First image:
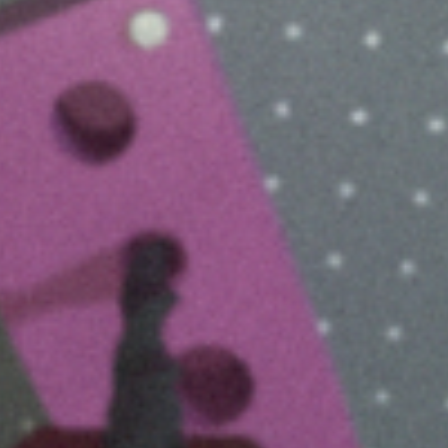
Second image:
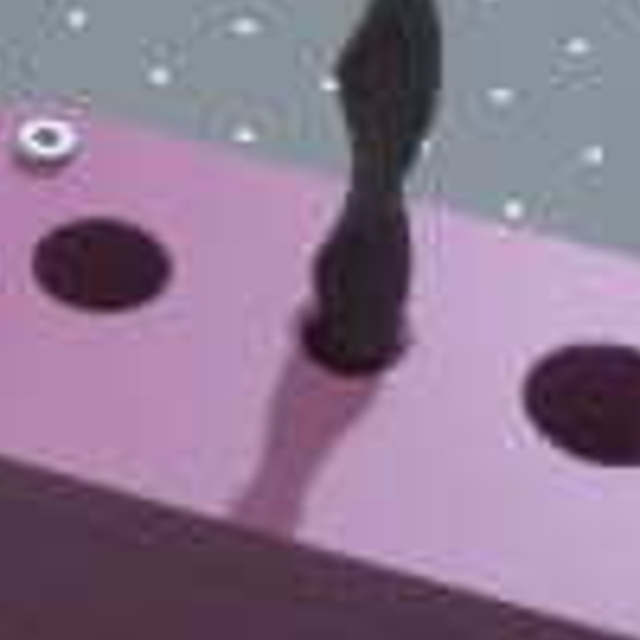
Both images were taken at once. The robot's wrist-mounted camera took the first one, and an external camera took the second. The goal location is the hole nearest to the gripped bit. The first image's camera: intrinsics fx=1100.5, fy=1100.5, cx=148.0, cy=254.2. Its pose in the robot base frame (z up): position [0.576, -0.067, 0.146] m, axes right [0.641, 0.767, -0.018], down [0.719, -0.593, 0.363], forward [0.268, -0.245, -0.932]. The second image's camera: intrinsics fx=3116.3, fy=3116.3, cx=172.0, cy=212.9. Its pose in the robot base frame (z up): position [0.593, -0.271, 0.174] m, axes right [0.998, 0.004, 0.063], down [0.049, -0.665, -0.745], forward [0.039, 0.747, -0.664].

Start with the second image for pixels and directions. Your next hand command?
It's lined up and straight, so guide it straight in.
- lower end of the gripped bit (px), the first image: [152, 262]
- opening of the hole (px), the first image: [152, 262]
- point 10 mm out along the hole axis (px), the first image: [151, 292]
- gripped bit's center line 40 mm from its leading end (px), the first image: [145, 415]
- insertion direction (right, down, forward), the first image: [0.02, -0.36, 0.93]
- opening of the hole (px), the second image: [351, 333]
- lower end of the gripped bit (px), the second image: [352, 331]
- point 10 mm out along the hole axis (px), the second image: [365, 234]
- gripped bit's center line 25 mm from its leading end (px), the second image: [387, 74]
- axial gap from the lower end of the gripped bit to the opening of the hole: 0 mm
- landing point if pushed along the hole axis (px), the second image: [352, 332]
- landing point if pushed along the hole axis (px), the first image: [152, 262]
